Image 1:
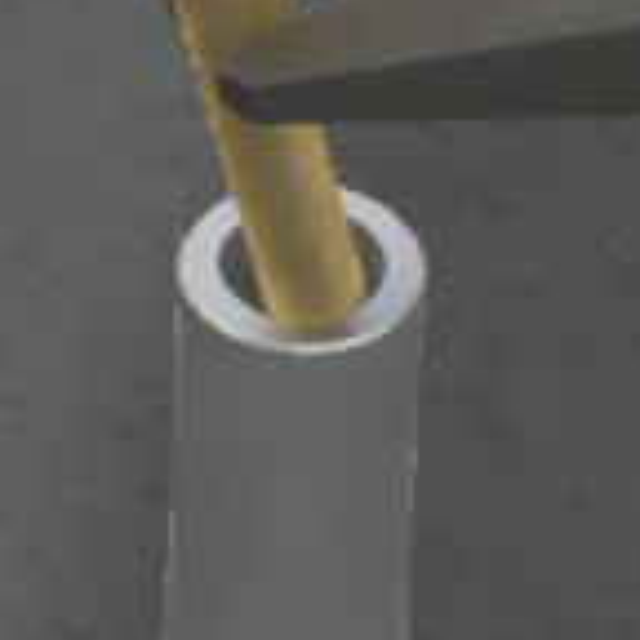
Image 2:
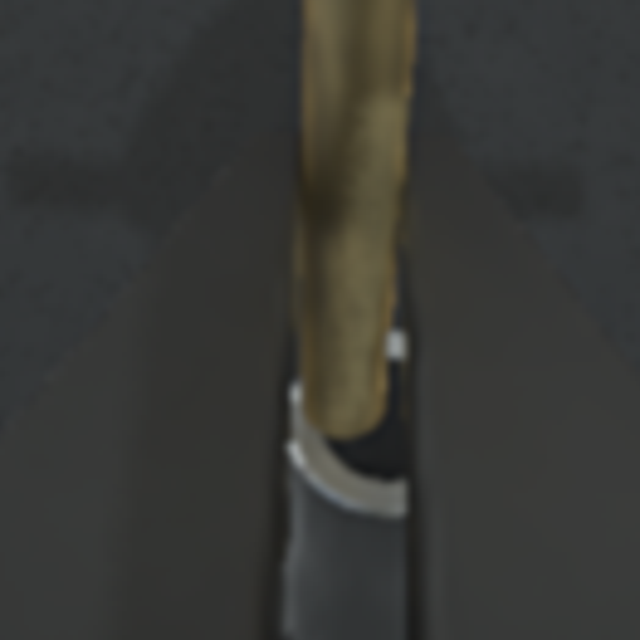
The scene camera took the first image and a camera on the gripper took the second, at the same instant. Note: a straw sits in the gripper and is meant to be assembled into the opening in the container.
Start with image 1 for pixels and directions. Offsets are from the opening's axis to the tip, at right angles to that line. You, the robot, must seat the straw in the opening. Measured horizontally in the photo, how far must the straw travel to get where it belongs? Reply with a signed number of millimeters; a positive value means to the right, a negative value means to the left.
-1.0 mm
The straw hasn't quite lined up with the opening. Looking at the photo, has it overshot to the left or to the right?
It has overshot to the right.
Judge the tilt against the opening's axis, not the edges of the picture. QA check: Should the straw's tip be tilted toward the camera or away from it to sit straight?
The tip should be tilted 5° toward the camera.
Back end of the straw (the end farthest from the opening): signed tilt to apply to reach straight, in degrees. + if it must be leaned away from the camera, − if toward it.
5°
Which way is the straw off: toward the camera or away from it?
Toward the camera, 4.4 mm.
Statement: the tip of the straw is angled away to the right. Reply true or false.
true
